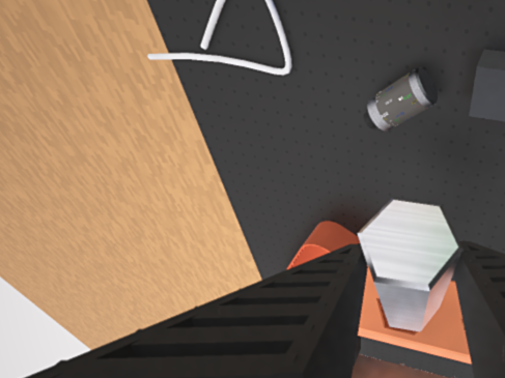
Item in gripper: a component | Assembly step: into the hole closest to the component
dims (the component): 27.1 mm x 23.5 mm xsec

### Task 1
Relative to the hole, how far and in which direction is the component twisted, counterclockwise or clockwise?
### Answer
It's twisted 4° counterclockwise.
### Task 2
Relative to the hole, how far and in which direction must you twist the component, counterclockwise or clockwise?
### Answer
Twist it 4° clockwise.
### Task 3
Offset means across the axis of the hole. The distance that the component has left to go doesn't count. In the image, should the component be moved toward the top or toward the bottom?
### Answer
Top
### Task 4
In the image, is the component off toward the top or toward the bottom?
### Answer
Bottom
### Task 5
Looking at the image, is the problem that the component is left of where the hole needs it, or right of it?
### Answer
It's right of it.
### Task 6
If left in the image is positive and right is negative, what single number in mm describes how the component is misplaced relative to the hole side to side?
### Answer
-2 mm
